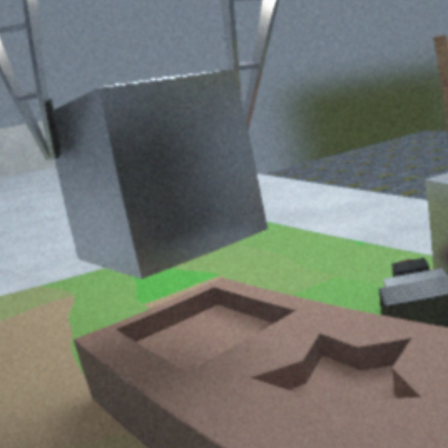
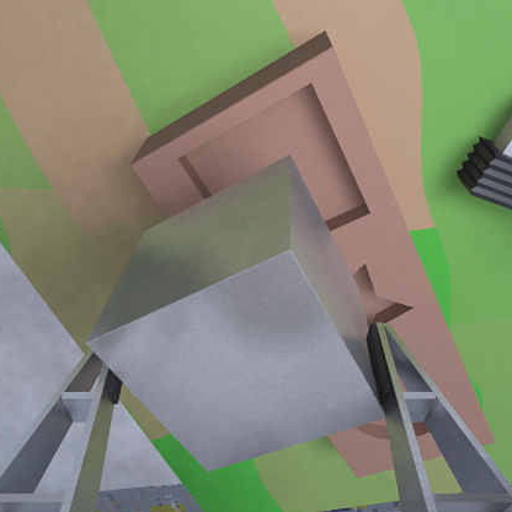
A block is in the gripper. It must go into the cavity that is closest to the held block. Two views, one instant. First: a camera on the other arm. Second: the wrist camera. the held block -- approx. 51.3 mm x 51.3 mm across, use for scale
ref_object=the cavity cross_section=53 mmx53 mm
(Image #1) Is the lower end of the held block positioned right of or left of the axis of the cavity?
Left
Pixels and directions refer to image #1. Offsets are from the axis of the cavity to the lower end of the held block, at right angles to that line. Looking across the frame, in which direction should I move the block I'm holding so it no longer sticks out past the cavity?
To the right.
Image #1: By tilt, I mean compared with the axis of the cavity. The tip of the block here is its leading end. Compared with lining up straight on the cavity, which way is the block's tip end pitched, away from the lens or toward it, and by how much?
Toward the lens, 3°
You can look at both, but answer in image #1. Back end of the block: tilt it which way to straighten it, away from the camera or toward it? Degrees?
Toward the camera, 3°
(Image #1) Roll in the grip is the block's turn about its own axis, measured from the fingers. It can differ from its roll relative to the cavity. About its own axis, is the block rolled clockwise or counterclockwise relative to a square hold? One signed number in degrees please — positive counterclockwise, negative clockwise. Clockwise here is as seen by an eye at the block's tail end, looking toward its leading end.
30
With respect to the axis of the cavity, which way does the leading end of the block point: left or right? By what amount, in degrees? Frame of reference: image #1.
Right, 1°
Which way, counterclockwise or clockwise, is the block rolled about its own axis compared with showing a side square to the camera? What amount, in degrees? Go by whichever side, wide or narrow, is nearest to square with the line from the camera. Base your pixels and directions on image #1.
Counterclockwise, 29°
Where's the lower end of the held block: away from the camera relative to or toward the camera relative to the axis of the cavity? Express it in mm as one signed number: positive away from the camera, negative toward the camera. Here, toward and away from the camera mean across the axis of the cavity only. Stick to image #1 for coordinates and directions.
-9.6
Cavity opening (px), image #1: (202, 322)
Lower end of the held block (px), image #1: (168, 246)
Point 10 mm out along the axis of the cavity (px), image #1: (197, 299)
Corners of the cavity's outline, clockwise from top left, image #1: (114, 329), (214, 286), (296, 310), (186, 371)
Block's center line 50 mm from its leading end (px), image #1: (138, 109)
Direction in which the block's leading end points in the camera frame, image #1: [0.21, 0.98, 0.02]
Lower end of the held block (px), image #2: (254, 260)
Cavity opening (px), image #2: (276, 186)
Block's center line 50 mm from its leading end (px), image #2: (243, 362)
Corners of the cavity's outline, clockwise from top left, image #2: (177, 158), (311, 82), (370, 213), (249, 267)
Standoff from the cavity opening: 36.6 mm
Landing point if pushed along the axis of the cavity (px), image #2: (258, 209)
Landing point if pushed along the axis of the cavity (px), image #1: (188, 335)
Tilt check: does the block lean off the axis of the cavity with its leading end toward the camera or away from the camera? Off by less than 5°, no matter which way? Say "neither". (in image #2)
neither
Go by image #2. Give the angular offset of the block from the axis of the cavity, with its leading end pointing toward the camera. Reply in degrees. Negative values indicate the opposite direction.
-3
